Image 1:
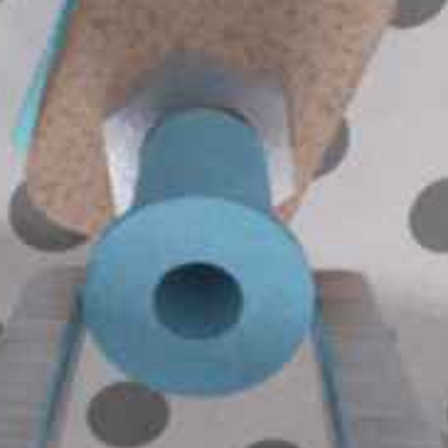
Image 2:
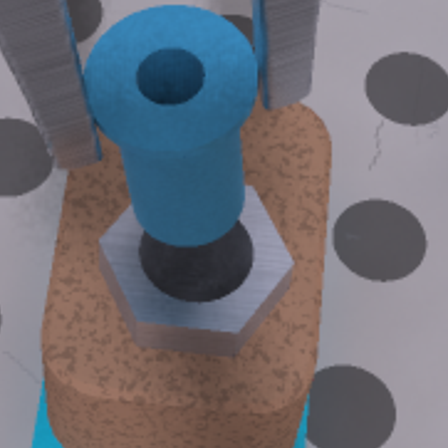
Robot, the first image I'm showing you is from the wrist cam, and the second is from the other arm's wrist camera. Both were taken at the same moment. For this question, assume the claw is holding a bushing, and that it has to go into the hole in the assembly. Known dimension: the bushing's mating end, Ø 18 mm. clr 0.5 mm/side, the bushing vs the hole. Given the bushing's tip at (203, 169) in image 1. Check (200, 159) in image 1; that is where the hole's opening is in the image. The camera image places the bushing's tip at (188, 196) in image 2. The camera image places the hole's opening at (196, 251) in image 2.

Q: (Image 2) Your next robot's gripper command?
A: Tilt the bushing's tail end 7° right and 3° away from the camera, pivoting on its leading end. Shift the bushing 2.1 mm right and 3.1 mm toward the camera. Then slide it straight in.
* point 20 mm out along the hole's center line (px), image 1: (216, 218)
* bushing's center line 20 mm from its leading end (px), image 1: (200, 238)
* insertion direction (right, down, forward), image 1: [-0.11, -0.32, 0.94]
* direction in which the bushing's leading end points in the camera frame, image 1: [0.02, -0.33, 0.94]
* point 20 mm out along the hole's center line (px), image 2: (203, 186)
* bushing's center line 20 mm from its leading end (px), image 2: (178, 129)
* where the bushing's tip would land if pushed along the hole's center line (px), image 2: (185, 234)
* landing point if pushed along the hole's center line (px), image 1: (195, 137)
